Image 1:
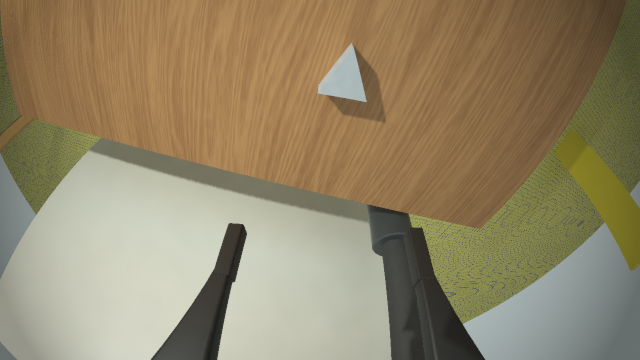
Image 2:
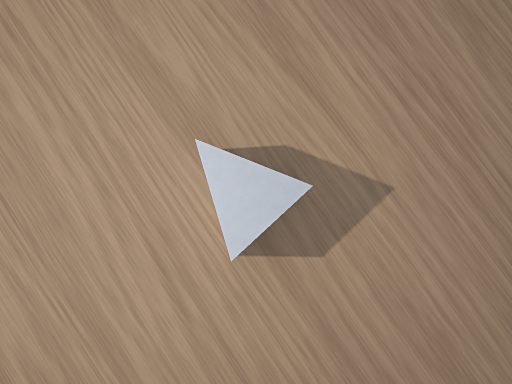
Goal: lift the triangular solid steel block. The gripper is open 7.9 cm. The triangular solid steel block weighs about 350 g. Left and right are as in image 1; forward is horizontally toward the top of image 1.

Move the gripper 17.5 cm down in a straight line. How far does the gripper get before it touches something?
All the way
